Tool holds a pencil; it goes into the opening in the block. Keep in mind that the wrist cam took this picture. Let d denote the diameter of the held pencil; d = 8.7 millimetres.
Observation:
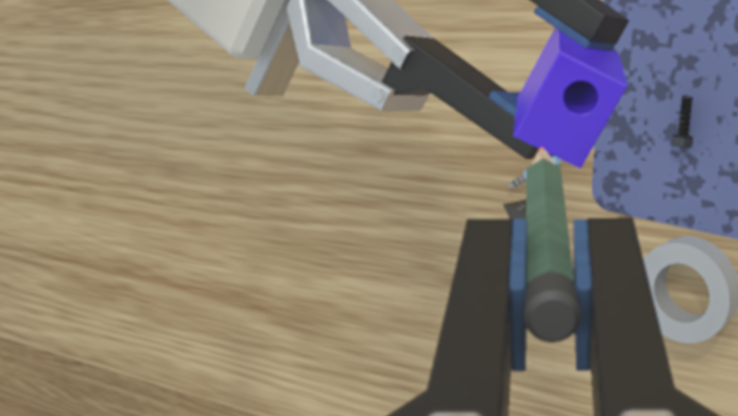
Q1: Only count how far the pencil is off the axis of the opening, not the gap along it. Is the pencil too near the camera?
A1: No
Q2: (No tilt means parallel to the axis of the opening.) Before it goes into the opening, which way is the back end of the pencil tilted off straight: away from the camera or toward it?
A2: The back end is tilted 2° toward the camera.
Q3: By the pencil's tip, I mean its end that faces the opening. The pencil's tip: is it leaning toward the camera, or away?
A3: away
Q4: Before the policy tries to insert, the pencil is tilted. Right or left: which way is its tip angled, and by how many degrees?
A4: Left, 2 degrees
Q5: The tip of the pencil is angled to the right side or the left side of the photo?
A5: It is angled to the left side.
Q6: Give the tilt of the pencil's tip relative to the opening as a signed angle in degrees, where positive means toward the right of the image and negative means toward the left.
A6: -2°
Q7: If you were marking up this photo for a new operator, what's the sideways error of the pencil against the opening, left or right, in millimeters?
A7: Left, 10 mm
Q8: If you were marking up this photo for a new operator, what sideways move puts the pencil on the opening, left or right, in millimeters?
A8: Right, 10 mm
